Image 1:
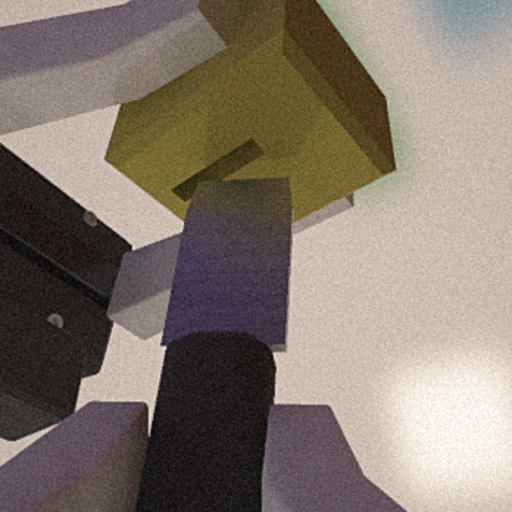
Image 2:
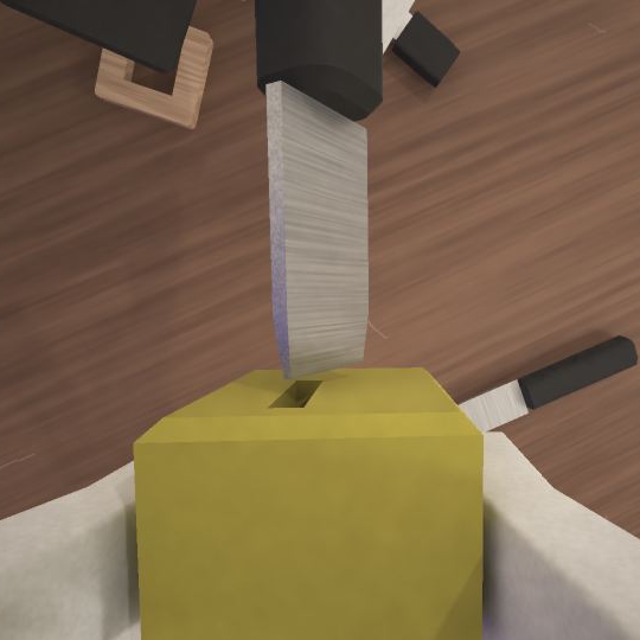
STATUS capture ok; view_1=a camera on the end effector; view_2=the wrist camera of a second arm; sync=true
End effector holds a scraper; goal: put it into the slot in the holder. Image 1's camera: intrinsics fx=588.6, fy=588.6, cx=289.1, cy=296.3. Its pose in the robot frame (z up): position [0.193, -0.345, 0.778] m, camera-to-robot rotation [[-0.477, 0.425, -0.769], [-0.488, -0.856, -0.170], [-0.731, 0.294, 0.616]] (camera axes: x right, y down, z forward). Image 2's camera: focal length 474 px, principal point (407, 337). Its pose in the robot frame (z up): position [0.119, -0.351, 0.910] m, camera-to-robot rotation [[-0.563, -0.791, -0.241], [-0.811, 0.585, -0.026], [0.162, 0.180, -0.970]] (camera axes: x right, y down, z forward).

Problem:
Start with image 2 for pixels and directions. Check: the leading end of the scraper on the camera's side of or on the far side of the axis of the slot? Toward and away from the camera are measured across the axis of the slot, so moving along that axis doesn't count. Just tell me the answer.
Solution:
Far side
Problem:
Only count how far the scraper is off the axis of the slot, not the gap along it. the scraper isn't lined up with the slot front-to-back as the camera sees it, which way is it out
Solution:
back, away from the camera
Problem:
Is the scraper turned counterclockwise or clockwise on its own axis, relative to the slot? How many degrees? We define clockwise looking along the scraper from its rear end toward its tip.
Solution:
Clockwise, 31°
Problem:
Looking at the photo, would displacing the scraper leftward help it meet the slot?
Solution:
Yes
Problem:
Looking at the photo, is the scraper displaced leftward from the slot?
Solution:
No
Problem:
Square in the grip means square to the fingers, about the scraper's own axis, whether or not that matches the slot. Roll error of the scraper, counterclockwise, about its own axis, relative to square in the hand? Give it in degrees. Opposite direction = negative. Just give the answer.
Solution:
6
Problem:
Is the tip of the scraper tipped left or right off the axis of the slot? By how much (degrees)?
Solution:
0°
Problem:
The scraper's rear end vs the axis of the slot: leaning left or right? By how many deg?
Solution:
0°
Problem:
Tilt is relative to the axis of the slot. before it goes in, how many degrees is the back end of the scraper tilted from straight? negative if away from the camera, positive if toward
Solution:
+2°
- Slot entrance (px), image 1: (216, 172)
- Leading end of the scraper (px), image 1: (244, 181)
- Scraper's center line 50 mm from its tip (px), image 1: (212, 443)
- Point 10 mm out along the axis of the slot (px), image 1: (211, 210)
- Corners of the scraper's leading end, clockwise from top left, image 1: (198, 181), (288, 177), (289, 181), (200, 186)
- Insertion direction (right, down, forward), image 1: [0.01, -0.80, 0.60]
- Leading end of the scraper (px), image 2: (327, 370)
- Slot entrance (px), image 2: (299, 391)
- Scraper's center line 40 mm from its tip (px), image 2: (322, 74)
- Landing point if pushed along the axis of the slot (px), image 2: (327, 386)
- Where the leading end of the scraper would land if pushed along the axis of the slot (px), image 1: (244, 172)
